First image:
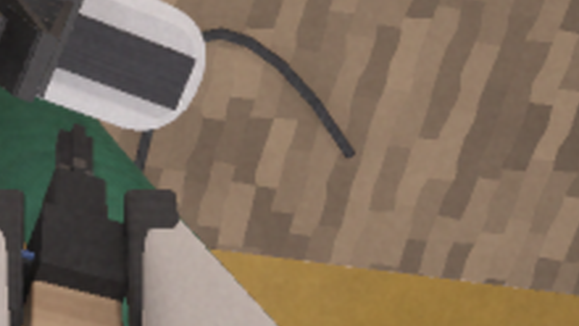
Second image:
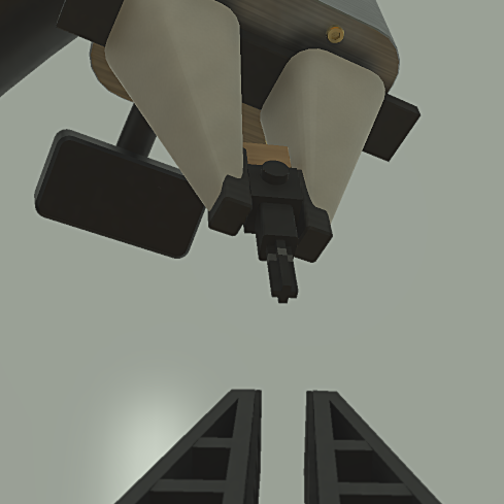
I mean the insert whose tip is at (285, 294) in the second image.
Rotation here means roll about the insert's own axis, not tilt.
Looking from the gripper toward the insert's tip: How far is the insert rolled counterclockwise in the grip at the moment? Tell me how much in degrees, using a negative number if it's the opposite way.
-17

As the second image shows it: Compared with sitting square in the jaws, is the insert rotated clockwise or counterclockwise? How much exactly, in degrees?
counterclockwise, 17°

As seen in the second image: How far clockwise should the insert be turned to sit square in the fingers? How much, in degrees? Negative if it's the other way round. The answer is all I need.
17

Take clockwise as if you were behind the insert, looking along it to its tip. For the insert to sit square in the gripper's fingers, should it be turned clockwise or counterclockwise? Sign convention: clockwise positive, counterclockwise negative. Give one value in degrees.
-17

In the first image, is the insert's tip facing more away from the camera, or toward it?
away
